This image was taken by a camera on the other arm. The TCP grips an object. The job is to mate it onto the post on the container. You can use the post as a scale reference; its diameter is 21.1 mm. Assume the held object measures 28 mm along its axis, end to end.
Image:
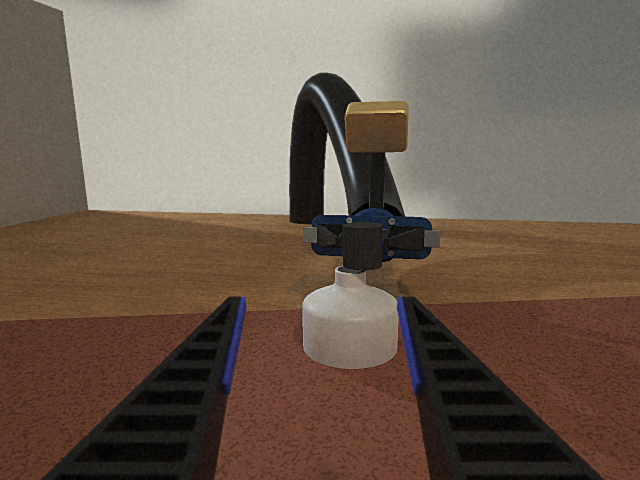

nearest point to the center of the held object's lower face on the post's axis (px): (350, 265)
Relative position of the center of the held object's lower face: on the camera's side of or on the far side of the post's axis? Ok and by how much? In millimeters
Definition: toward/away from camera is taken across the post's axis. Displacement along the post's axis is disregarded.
Can't tell exactly from this view: probably between 4.0 mm to the camera's side and 7.0 mm to the far side. I'd look again from closer, or from another side.
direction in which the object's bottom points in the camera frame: [0.02, 0.98, 0.18]
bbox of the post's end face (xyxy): [335, 265, 365, 273]
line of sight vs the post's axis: 73°
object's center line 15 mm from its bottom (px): (362, 243)
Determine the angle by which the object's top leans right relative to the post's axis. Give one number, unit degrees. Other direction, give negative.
-1
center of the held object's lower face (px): (362, 265)
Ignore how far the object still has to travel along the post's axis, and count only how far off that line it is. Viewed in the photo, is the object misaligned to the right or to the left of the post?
Right
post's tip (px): (350, 269)
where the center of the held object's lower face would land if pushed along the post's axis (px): (362, 269)
